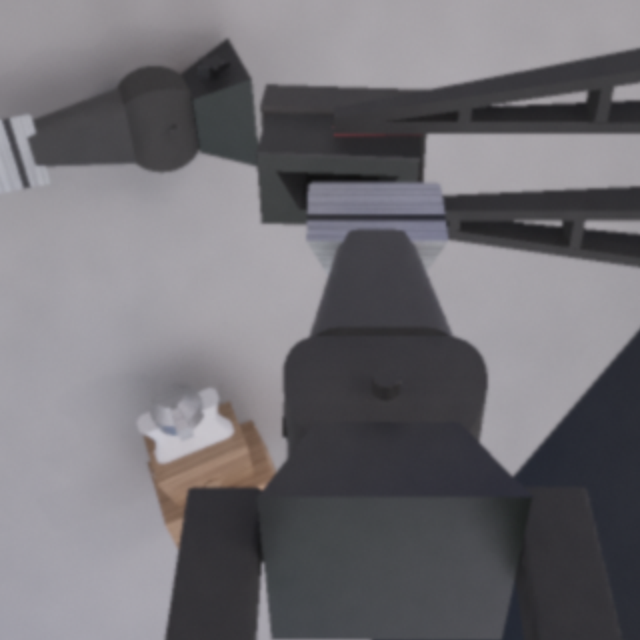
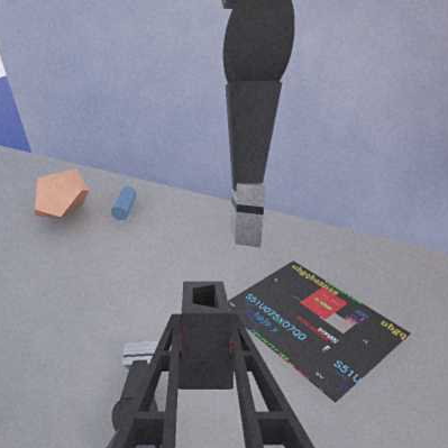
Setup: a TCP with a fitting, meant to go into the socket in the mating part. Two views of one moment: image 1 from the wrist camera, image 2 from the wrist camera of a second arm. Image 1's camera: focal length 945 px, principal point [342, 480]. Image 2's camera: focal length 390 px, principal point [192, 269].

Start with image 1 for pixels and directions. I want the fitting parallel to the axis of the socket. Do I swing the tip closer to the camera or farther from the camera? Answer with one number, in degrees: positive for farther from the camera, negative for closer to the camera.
-0.8

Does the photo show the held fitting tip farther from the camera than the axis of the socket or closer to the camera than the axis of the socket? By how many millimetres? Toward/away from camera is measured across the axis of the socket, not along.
14 mm closer

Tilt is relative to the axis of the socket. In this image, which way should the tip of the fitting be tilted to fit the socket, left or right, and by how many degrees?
Right, 4.2 degrees

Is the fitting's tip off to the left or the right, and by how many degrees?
The left, 4.2°
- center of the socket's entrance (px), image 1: [337, 192]
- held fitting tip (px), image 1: [374, 201]
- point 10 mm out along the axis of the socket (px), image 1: [333, 217]
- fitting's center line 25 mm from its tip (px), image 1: [377, 278]
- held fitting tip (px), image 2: [243, 237]
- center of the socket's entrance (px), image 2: [204, 295]
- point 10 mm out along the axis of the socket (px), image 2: [204, 270]
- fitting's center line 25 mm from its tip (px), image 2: [247, 164]
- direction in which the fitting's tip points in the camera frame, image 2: [-0.01, 0.93, 0.36]
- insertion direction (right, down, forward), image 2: [0.00, 0.96, 0.29]
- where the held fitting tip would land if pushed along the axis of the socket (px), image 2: [241, 303]
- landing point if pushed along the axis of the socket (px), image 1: [380, 137]
